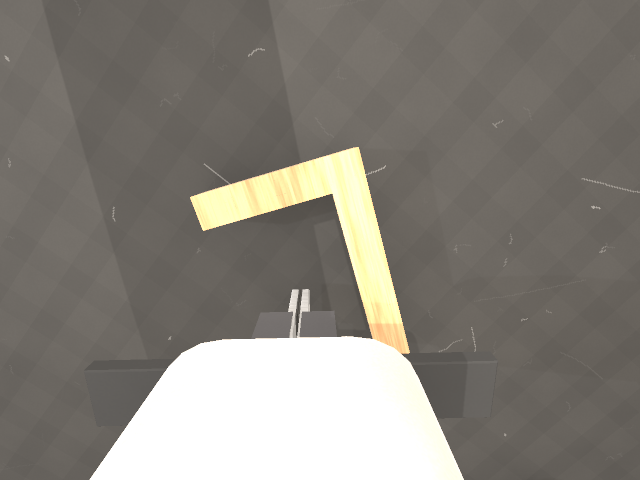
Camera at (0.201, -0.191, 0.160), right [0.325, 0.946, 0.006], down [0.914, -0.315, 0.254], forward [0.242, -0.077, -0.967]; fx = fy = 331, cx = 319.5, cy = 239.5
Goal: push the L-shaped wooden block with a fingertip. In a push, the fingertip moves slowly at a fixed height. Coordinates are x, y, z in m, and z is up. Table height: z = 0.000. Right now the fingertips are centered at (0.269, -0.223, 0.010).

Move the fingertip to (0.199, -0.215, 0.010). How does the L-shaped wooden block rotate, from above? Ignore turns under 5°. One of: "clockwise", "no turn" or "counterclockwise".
clockwise

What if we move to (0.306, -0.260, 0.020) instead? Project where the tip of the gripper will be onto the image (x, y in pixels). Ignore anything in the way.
(255, 401)

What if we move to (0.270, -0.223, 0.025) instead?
(300, 323)
